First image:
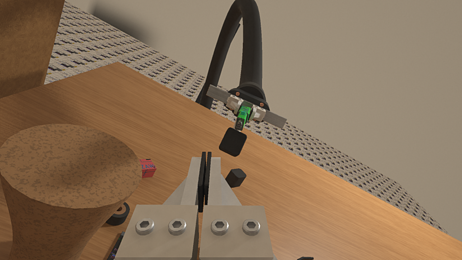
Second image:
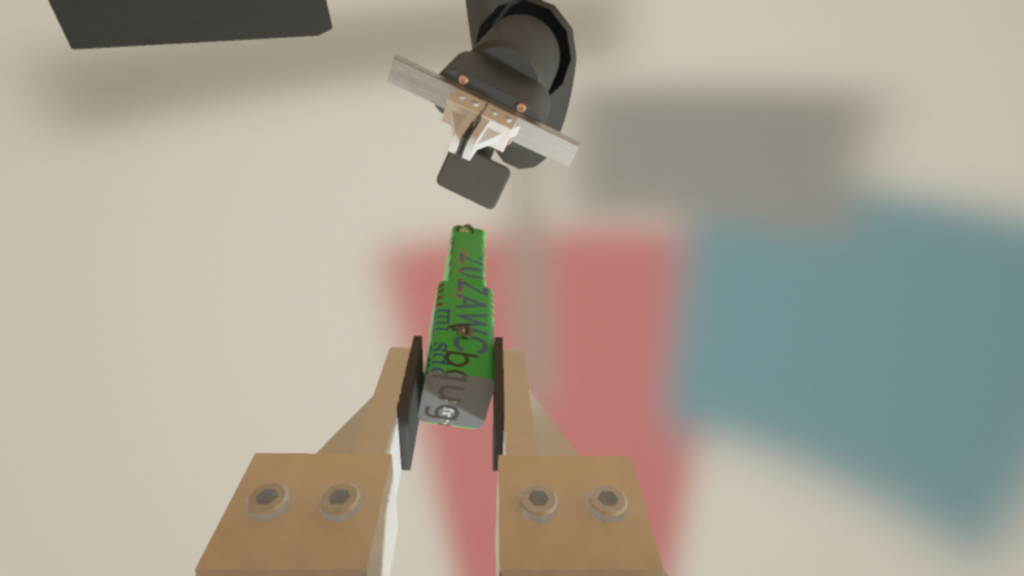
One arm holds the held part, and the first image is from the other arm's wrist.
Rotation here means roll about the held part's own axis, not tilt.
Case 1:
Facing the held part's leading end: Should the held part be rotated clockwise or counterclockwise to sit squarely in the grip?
clockwise
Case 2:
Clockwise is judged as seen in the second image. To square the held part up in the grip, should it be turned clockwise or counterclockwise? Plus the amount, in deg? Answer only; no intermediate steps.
counterclockwise, 10.8 degrees
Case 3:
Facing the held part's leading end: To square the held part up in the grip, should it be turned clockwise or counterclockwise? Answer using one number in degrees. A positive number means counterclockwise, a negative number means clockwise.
-10.8
